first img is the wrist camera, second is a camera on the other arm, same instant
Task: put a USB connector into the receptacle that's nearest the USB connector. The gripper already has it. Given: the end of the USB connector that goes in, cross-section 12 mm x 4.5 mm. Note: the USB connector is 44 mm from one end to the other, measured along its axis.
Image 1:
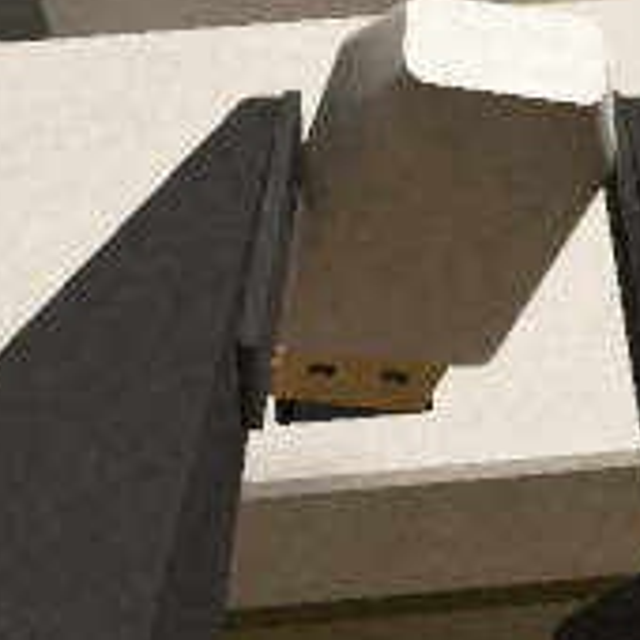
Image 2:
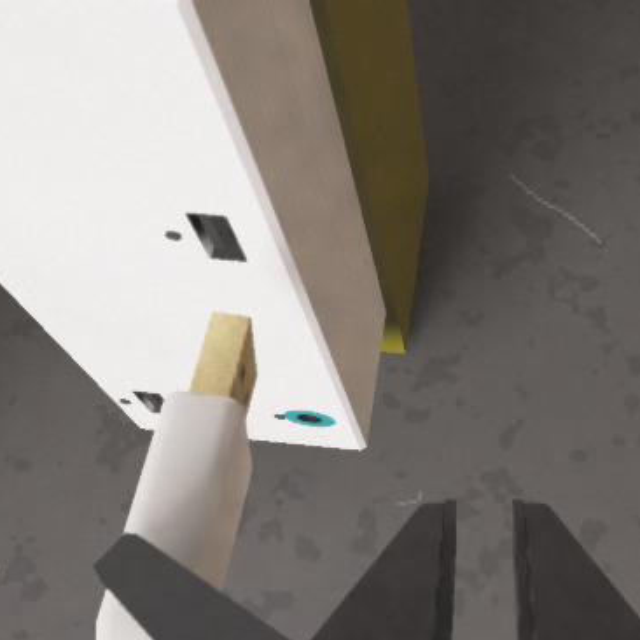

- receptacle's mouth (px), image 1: [352, 388]
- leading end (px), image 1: [343, 376]
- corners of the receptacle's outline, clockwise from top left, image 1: [272, 366], [428, 353], [433, 412], [275, 425]
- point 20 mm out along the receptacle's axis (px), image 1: [341, 278]
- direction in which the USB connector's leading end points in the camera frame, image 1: [-0.25, 0.58, 0.78]
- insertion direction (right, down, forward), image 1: [0.00, 0.57, 0.82]
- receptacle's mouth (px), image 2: [217, 238]
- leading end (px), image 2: [236, 343]
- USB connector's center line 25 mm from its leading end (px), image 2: [182, 536]
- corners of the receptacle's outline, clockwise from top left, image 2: [183, 211], [226, 215], [249, 262], [209, 259]
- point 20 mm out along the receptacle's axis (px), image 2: [186, 396]
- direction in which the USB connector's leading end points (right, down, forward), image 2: [0.11, -0.84, 0.53]
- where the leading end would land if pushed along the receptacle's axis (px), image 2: [254, 243]
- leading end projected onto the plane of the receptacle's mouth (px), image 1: [350, 441]
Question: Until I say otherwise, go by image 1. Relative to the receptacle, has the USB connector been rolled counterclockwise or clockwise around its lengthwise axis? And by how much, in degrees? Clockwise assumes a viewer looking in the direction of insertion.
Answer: clockwise, 5 degrees
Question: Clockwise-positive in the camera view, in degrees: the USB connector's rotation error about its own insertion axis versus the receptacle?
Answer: 5°
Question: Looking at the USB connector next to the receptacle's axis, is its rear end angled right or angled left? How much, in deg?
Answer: right, 14 degrees
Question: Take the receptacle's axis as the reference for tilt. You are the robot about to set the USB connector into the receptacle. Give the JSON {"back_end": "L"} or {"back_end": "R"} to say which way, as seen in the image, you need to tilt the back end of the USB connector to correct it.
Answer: {"back_end": "L"}
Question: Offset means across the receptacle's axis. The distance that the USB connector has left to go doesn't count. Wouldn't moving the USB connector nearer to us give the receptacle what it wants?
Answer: No
